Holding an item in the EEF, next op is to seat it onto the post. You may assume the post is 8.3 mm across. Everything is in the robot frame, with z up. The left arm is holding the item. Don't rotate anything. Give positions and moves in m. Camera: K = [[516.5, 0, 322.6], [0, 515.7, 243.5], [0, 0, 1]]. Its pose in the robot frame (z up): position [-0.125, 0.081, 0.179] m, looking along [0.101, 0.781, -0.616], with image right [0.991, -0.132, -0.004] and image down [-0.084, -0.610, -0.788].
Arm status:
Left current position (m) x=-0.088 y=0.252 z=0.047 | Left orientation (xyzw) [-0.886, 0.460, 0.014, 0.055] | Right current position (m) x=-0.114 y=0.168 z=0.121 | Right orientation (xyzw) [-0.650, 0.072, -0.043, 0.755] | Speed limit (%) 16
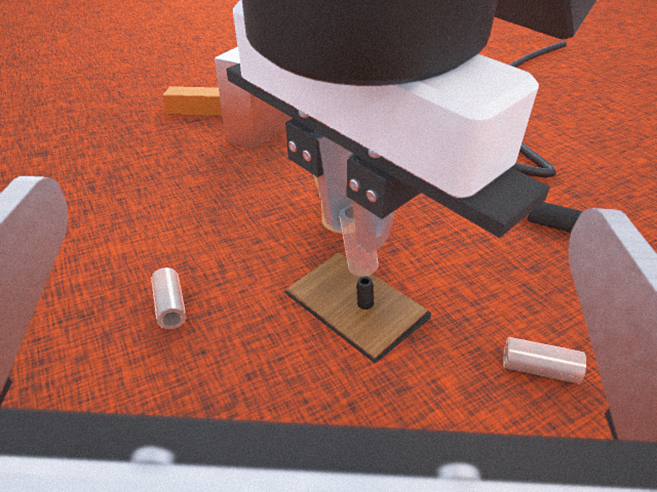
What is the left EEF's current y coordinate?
0.252 m
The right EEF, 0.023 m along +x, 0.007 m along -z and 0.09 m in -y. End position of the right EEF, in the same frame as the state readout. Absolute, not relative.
x=-0.091 y=0.078 z=0.114
